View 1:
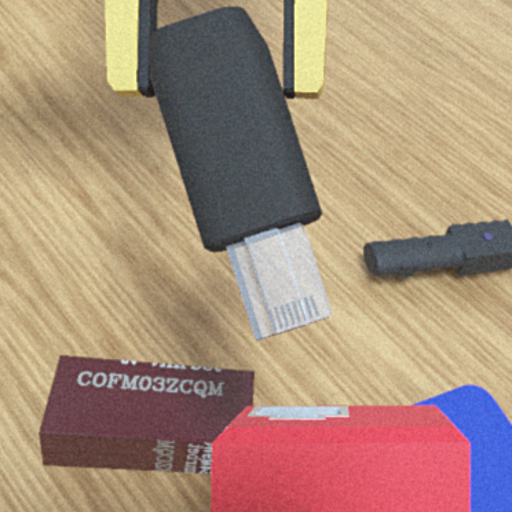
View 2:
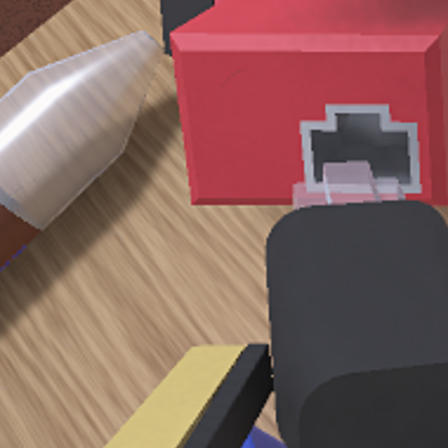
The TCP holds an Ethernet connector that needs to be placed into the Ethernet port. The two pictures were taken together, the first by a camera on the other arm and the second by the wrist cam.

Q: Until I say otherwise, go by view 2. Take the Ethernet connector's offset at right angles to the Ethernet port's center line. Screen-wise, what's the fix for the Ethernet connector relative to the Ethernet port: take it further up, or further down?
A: Take it further up on the screen.
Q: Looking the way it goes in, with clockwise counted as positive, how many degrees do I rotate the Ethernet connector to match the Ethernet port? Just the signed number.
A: -3
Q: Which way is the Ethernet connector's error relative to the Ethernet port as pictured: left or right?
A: Right
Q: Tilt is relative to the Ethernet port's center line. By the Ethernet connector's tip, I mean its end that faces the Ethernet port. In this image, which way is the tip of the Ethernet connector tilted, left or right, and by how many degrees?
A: Left, 18 degrees
